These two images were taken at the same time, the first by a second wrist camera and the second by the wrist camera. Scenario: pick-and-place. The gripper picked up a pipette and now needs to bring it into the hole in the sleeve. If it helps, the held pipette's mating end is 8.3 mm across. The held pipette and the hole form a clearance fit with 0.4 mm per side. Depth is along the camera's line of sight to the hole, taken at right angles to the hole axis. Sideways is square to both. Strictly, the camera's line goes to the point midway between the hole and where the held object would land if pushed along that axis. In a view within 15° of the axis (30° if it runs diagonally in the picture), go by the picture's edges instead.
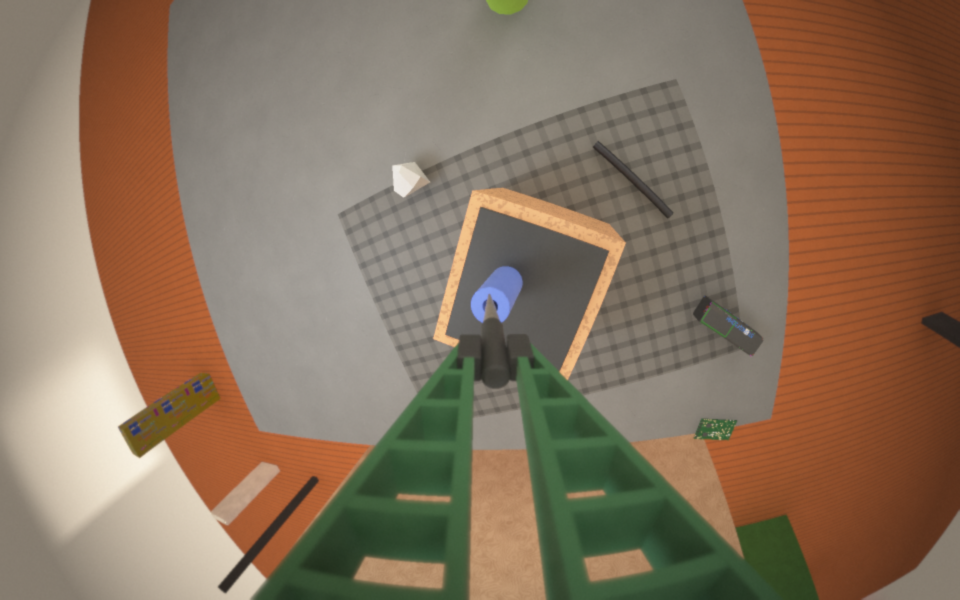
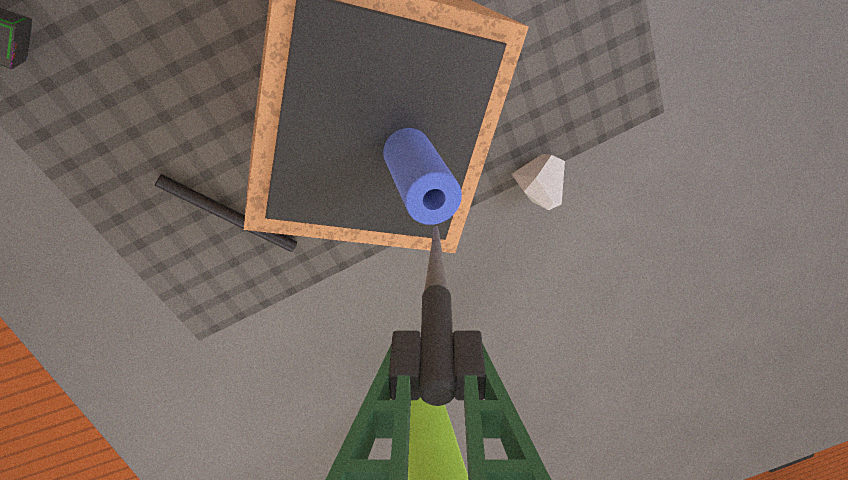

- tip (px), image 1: (489, 295)
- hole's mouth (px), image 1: (490, 306)
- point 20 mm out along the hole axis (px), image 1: (481, 319)
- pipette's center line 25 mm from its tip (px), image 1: (490, 311)
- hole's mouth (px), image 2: (434, 199)
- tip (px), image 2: (436, 227)
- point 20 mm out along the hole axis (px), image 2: (447, 223)
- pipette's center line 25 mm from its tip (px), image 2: (436, 263)
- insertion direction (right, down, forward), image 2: [-0.23, -0.50, 0.84]
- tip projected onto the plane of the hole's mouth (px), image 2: (432, 219)
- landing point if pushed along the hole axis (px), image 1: (492, 291)

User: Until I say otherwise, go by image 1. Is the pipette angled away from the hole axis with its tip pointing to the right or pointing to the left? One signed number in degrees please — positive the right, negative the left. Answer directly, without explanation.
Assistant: -14

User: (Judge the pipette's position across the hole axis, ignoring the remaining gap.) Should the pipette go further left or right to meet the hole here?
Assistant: left

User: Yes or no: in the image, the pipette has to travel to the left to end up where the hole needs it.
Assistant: Yes

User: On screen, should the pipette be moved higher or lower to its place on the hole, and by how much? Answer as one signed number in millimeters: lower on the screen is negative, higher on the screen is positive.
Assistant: -8.9 mm

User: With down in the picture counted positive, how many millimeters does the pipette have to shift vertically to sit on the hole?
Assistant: 8.9 mm

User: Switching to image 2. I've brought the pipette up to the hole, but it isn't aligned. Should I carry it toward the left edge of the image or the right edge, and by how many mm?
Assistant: The right edge, 4.5 mm

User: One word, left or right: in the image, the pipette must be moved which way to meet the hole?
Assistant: right
